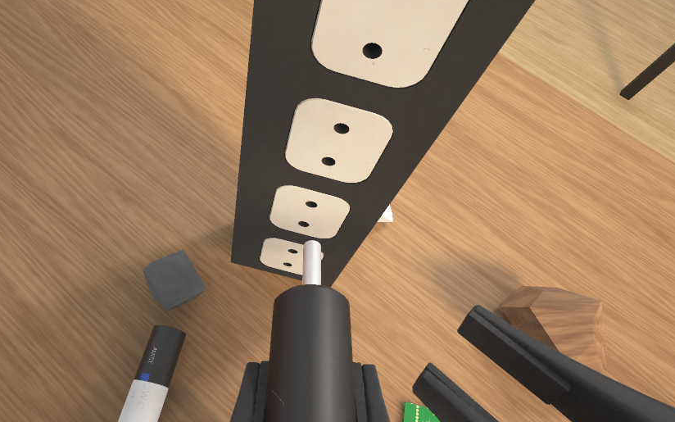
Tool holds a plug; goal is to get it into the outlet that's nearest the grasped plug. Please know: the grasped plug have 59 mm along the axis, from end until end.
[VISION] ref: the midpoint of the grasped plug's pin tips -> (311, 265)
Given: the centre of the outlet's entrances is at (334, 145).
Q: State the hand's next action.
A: Swing the plug's rear end 9.1 degrees to the left and 11.3 degrees further from the camera, pivoting on its leading end. Roll it 11.8 degrees clockwise, as seen from its rear end. Move the plug 6.9 mm further from the camera. Then guide it straight in.
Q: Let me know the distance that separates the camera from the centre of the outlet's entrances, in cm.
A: 14.7 cm
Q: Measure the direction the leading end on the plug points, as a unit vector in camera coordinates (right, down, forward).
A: [0.02, -0.71, 0.71]
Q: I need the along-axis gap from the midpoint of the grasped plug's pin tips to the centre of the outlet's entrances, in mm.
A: 46.9
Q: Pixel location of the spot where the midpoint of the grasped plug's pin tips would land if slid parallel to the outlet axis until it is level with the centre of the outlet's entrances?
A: (338, 133)
